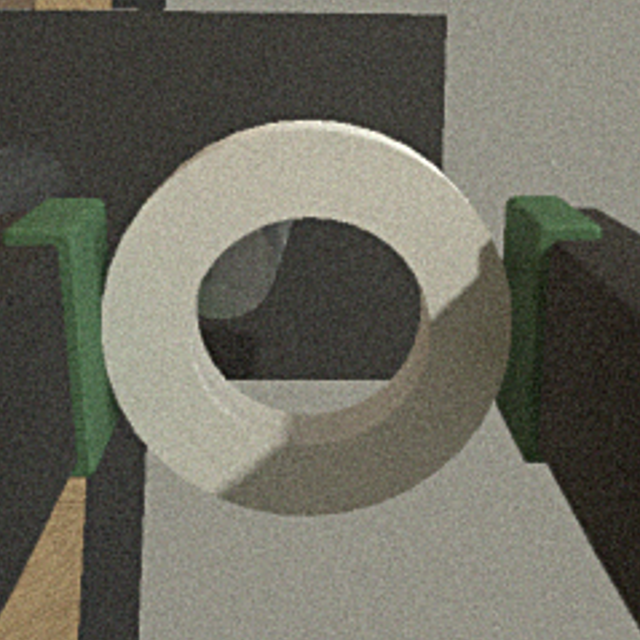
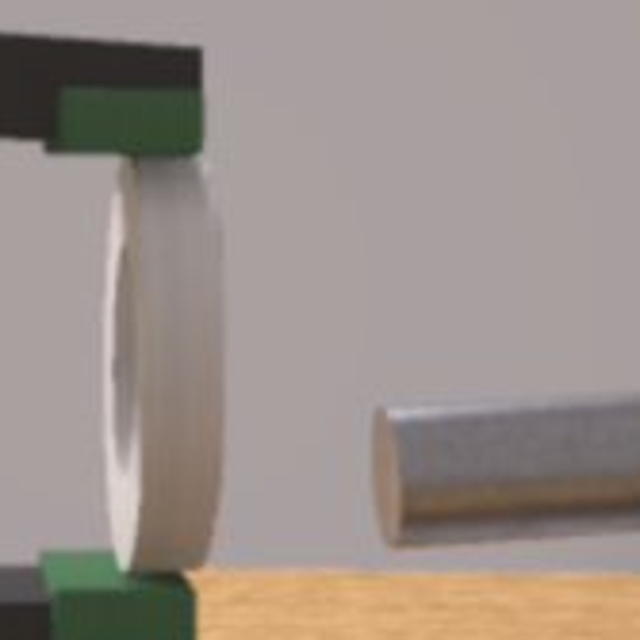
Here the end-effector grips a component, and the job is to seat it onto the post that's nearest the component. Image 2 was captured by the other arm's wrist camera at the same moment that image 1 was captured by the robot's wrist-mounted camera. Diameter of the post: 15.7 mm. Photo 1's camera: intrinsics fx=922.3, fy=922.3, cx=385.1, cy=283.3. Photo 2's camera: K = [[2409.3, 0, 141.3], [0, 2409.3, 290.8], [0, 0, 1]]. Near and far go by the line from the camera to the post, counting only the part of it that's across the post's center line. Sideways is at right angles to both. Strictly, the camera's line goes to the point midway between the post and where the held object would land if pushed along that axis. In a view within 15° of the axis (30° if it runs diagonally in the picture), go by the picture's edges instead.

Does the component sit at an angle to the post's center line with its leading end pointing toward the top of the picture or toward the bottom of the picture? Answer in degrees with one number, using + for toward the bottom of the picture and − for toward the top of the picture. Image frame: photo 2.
3.6
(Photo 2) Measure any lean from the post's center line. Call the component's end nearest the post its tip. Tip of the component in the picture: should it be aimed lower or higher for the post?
higher
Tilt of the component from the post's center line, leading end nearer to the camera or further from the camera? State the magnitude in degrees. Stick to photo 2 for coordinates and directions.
further, 0.5 deg
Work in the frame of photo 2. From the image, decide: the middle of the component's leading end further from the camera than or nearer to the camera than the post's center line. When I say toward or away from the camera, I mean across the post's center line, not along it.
nearer
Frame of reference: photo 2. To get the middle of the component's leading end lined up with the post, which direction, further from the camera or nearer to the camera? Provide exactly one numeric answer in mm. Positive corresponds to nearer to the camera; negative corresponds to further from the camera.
-2
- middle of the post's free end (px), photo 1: (218, 265)
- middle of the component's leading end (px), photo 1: (310, 311)
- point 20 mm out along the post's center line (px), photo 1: (192, 310)
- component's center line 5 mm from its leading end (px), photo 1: (310, 325)
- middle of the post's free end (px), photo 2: (385, 477)
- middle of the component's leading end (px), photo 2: (198, 363)
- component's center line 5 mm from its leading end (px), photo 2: (152, 363)
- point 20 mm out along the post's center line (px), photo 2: (204, 489)
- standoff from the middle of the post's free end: 20 mm
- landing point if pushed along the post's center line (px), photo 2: (379, 352)
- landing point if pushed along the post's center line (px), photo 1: (317, 266)
